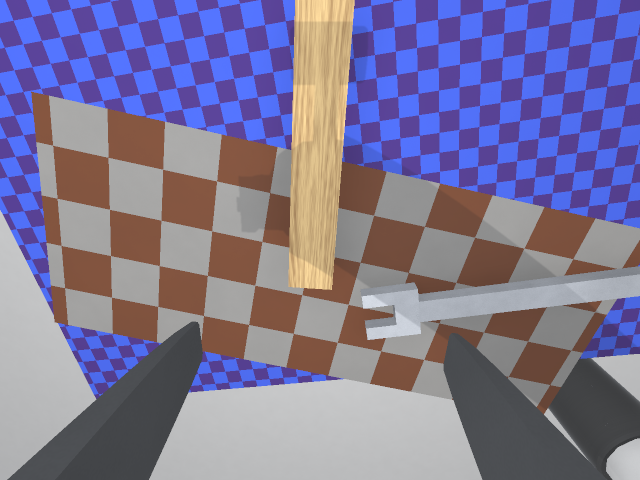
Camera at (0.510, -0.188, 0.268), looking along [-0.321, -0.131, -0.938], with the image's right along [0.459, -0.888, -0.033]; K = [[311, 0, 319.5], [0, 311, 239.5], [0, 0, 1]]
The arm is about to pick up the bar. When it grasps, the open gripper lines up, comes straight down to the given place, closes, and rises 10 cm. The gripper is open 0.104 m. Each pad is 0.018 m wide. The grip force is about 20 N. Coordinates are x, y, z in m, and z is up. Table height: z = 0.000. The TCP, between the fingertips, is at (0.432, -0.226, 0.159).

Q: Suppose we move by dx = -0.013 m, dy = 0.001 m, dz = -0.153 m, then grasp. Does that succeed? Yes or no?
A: Yes

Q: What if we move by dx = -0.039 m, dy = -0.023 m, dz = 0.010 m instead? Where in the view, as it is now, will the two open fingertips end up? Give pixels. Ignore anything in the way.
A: (212, 436) and (446, 448)

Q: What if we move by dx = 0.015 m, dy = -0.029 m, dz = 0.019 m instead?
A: (268, 374) and (557, 387)

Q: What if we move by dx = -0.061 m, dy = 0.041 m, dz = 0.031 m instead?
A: (13, 464) and (287, 479)

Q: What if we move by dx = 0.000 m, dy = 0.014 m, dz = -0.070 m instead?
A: (223, 259) and (388, 265)

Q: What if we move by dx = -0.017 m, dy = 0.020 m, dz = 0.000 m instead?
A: (146, 348) and (385, 359)

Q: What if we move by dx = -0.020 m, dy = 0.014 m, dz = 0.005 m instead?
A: (151, 367) and (395, 378)

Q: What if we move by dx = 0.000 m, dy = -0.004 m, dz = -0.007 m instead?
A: (216, 332) and (448, 342)

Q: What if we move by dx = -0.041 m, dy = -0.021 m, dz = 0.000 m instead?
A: (213, 418) and (432, 429)
